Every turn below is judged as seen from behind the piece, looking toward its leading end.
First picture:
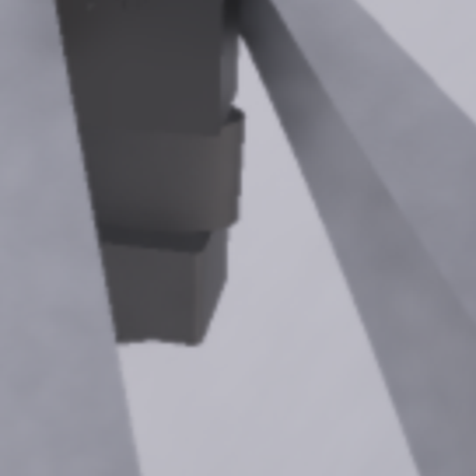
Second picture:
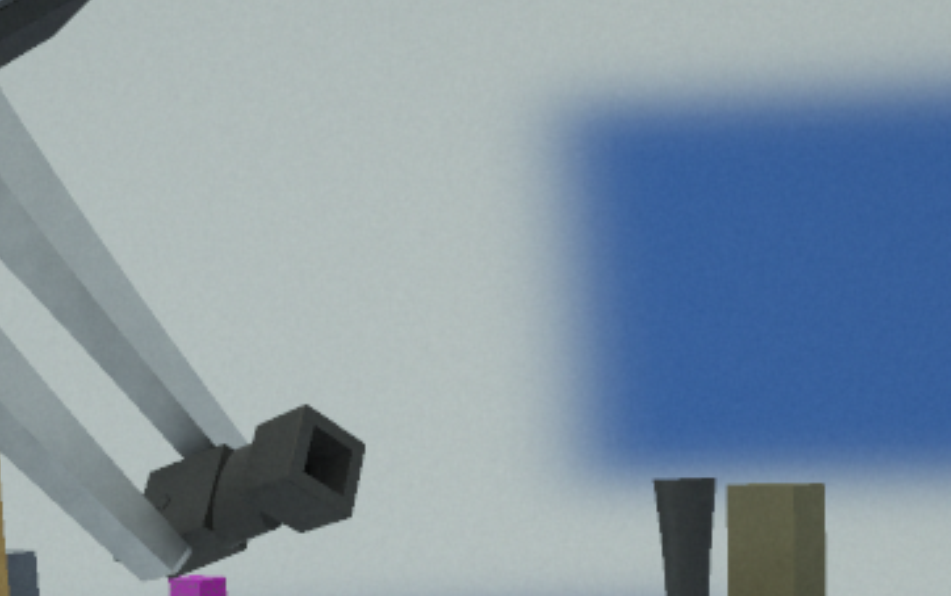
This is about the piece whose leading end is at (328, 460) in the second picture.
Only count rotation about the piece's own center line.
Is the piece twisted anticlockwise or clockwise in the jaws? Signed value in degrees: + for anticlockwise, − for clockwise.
-21
